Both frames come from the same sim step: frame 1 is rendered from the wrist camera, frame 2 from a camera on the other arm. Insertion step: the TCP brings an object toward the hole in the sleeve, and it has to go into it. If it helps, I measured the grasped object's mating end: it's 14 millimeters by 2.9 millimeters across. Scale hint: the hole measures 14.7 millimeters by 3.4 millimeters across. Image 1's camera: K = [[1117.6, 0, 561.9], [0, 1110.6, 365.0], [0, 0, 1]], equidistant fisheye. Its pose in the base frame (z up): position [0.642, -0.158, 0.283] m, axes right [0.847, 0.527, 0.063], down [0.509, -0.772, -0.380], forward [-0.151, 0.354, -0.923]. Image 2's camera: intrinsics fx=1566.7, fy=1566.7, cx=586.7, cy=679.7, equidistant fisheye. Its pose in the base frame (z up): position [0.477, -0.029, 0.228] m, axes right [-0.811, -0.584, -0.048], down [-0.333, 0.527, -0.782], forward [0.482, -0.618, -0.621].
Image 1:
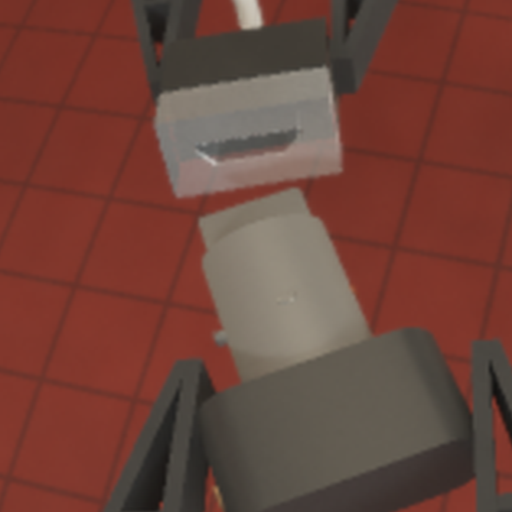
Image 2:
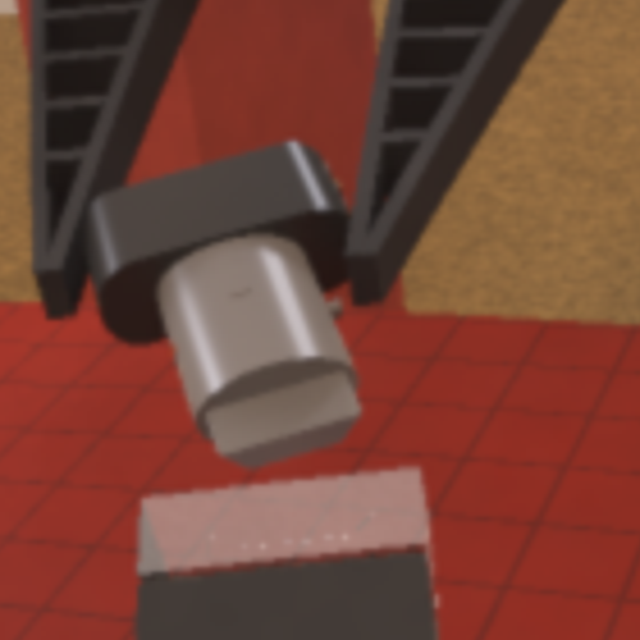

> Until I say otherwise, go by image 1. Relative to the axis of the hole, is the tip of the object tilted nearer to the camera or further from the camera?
nearer
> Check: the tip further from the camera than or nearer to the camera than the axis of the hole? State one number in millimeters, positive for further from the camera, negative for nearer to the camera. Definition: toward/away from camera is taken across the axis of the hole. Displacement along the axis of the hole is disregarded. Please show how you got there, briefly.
Image 1: tip at [249, 209], hole at [249, 148]
Image 2: tip at [293, 445], hole at [290, 527]
Let g be the gap along the axis, d the offset away from image 1's camera, and s the offset to the right in image 1
s ≈ 0.4 mm
In image 1 it looks 8.0 mm out along the axis: 0.57 g + 0.82 d = 8.0
In image 2 it looks 7.7 mm out along the axis: 0.8 g - 0.56 d - 0.22 s = 7.7
Solving: g = 11.1 mm, d = 2.0 mm
Final answer: 2.0
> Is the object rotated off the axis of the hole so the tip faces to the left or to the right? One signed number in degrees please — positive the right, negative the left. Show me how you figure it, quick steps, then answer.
Tip at [249, 209]
30 mm back along its center line: [317, 384]
If it were straight, that would be at [246, 374]
The difference has a component of 72.1 px to the right
At about 8.72 px/mm, that's 72.1 / 8.72 = 8.3 mm
Its back end leans asin(8.3 / 30) = 16° that way, so its tip points to the left
Final answer: -16
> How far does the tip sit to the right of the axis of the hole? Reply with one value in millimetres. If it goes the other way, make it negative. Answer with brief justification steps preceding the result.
Tip at [249, 209], hole at [249, 148]
Gap along the axis ≈ 11.2 mm
Pushed straight in, it lands at [251, 160]
Its miss has a component of 2.8 px to the right
Scale that way ≈ 7.15 px/mm
Offset = 2.8 / 7.15 = 0.4 mm
Final answer: 0.4
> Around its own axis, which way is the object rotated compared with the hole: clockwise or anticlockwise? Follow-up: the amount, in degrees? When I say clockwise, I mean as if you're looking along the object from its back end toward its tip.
0°
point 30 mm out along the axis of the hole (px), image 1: [243, 293]
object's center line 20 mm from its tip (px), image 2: [250, 328]
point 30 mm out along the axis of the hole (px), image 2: [289, 289]
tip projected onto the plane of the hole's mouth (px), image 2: [295, 541]
